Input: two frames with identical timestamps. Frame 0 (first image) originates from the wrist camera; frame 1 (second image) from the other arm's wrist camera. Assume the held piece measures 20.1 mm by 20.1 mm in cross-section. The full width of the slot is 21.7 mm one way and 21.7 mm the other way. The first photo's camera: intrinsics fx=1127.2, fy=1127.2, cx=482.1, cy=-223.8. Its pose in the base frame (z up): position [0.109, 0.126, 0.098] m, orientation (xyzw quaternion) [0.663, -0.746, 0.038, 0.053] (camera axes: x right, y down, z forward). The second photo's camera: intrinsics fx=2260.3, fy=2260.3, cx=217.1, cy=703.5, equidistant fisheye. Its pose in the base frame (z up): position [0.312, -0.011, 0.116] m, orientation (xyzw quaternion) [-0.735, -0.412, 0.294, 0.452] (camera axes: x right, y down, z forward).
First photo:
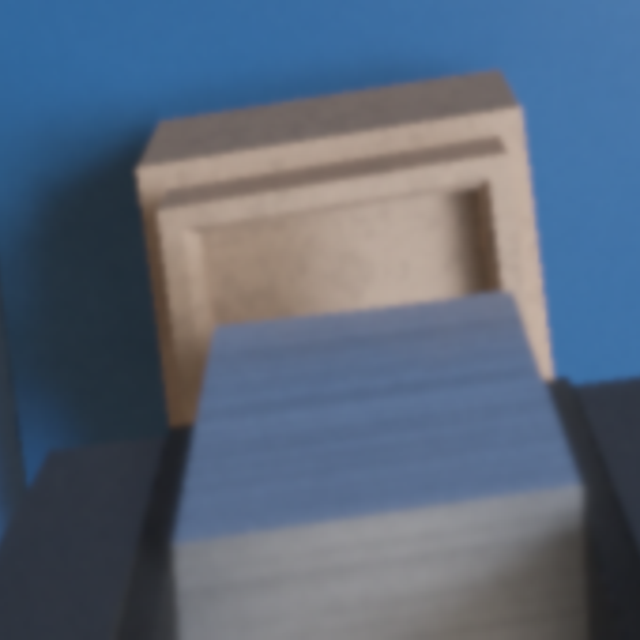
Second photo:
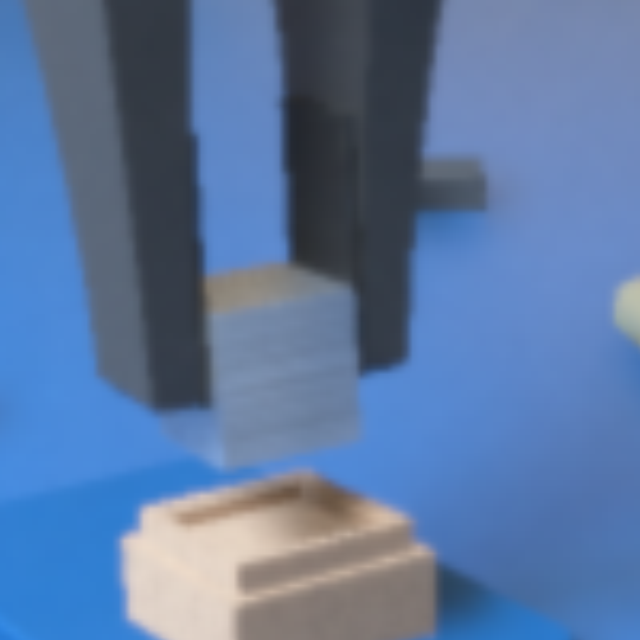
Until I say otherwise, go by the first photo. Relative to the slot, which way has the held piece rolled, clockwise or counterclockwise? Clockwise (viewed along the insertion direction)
clockwise

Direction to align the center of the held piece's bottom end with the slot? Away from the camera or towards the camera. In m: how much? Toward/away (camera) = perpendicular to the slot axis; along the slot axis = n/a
towards, 0.0014 m

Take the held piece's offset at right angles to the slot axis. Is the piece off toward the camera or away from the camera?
away from the camera

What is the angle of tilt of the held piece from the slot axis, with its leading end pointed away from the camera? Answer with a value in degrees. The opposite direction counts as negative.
-1
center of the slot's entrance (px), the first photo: [357, 352]
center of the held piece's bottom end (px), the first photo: [374, 453]
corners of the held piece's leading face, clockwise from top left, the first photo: [214, 326], [512, 290], [527, 574], [232, 621]
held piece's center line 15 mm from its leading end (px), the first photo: [386, 622]
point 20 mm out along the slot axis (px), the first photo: [364, 526]
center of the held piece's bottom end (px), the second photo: [259, 437]
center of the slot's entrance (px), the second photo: [274, 514]
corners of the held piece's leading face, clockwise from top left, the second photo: [160, 433], [291, 405], [362, 441], [224, 471]
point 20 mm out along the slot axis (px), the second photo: [266, 372]
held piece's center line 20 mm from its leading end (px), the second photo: [249, 292]
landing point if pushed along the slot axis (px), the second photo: [263, 512]
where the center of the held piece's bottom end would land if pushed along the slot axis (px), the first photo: [369, 368]

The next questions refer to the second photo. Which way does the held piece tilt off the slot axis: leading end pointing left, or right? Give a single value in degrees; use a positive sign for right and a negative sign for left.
1

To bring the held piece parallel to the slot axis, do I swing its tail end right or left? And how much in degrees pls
right, 1°
